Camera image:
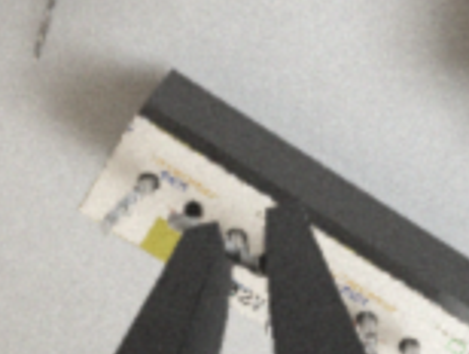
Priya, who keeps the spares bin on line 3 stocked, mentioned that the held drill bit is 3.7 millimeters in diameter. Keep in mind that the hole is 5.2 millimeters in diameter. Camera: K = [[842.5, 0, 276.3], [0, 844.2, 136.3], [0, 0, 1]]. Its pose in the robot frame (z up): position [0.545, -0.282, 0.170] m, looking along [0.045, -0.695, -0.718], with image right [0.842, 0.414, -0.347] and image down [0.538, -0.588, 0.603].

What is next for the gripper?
Swing the held drill bit's rear end 20.7° to the left and 6.8° toward the bottom of the picture, pivoting on its leading end. Move the held drill bit 1 mm to the left and 5 mm toward the bottom of the picture. Then push it straight in.
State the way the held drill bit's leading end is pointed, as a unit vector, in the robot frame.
[-0.23, -0.78, -0.58]
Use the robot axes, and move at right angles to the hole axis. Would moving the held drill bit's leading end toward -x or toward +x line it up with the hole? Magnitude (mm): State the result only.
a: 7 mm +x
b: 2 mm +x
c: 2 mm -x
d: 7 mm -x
b
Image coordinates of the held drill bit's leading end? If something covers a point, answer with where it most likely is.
[174, 220]
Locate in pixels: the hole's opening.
[192, 210]
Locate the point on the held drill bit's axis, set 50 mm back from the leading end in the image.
[241, 254]
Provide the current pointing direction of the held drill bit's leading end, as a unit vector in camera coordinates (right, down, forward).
[-0.32, -0.01, 0.95]
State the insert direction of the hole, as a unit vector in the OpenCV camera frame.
[0.03, -0.14, 0.99]
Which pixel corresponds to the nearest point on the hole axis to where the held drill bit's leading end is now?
[172, 244]
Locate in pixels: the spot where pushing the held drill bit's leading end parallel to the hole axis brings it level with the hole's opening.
[194, 190]
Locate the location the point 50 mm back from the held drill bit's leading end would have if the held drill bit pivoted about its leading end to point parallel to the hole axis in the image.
[124, 297]
